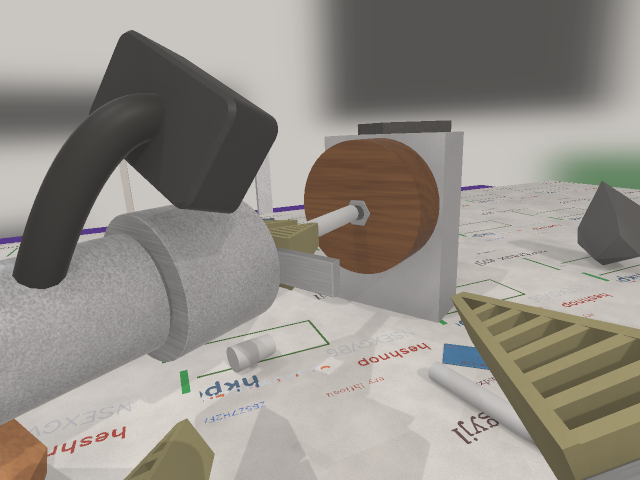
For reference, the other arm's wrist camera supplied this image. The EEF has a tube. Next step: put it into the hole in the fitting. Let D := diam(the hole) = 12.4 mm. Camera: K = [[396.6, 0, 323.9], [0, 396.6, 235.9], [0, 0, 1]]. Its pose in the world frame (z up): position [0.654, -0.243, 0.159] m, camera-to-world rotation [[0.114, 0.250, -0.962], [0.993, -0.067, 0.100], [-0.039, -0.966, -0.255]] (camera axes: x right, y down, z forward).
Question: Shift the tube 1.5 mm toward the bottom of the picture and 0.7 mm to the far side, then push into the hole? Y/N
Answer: No. Tilt the tube's rear end 2° toward the top of the picture and 5° to the far side, pivoting on its tip. Then make that move, and guide it straight in.
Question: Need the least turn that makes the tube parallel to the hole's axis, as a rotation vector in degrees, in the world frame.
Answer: [0, 0, -6]
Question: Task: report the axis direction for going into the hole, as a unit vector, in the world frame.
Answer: [-0.73, 0.68, 0.00]
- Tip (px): [351, 213]
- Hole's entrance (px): [357, 212]
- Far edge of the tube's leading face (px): [344, 215]
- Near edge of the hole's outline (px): [363, 210]
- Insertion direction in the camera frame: [0.59, -0.23, 0.77]
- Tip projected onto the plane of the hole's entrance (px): [357, 210]
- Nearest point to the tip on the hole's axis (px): [351, 215]
